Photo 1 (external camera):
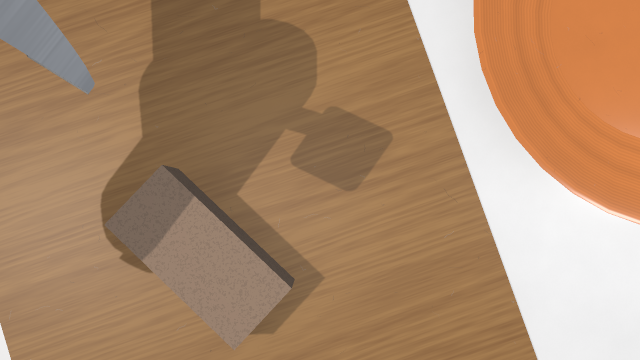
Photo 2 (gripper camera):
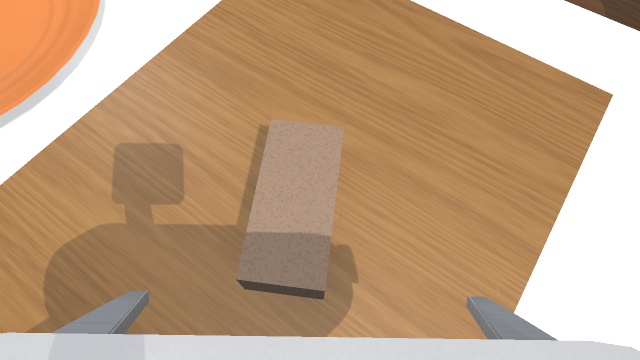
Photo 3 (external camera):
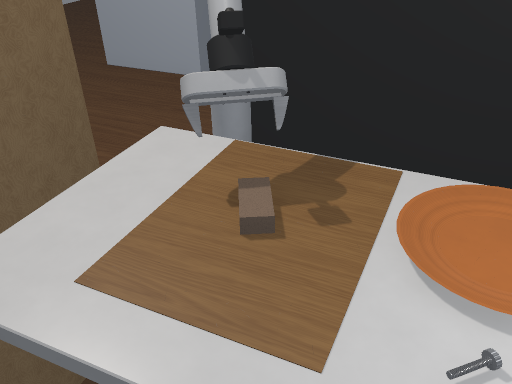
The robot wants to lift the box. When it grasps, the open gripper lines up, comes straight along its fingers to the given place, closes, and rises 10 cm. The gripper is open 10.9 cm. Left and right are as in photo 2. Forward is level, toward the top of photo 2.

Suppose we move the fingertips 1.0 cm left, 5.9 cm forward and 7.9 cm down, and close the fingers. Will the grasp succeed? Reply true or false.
true

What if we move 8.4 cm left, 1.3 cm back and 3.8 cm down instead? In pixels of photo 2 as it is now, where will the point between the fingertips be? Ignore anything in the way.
(105, 344)

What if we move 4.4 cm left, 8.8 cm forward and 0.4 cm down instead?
(212, 97)
